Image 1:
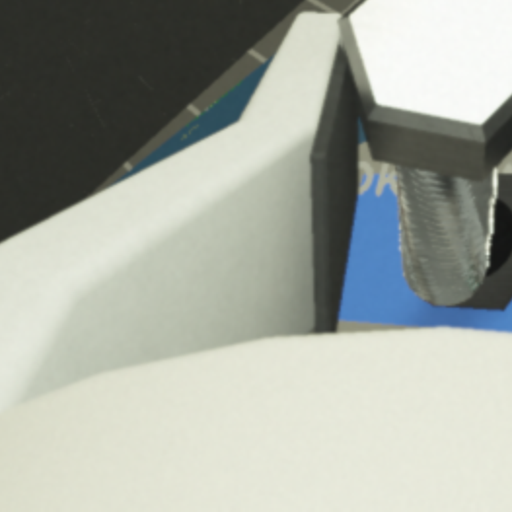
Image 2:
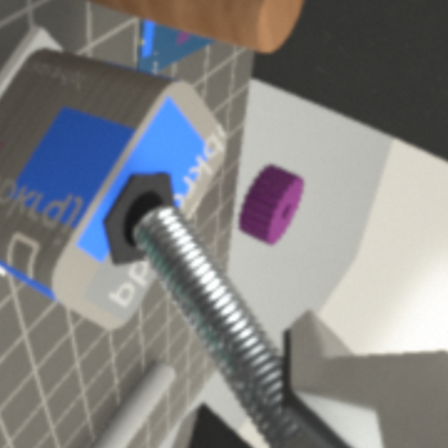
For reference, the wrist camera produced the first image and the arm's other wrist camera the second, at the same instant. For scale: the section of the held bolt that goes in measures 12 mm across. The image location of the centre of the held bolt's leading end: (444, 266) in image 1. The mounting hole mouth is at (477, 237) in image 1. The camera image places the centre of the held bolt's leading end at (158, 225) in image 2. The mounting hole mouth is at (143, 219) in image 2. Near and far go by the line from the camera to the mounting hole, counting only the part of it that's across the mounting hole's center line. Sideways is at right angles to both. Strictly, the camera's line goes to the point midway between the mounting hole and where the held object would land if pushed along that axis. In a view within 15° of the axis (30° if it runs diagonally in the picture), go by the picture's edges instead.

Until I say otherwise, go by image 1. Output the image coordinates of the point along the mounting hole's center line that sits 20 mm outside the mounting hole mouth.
(416, 185)
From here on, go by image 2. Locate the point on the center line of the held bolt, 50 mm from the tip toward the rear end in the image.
(291, 424)
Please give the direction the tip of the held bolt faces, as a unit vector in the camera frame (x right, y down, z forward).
[-0.55, -0.76, 0.34]
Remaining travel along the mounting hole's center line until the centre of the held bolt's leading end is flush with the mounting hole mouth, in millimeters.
10 mm
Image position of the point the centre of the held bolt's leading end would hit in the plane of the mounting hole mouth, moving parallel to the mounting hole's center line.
(122, 209)
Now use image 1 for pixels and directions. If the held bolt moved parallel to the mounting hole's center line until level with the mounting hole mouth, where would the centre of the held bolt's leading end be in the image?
(475, 290)
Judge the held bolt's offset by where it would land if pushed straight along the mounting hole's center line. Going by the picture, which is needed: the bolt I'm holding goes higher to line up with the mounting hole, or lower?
higher
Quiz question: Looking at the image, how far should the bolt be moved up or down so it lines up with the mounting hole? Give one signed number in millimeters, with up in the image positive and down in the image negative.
+6 mm
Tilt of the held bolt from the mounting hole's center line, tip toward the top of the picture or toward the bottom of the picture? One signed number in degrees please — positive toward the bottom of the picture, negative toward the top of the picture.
16
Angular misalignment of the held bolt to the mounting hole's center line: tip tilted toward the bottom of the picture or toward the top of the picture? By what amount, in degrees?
Down, 16 deg
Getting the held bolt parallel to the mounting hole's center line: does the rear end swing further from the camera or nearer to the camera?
Further
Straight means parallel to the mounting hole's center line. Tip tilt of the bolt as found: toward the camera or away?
As found, the tip is tilted 22° away from the camera.
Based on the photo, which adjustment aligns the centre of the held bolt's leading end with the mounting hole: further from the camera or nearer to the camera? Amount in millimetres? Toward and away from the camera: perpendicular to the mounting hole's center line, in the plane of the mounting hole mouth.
Further, 5 mm
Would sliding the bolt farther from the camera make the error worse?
No
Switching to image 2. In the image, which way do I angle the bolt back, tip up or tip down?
Tip down
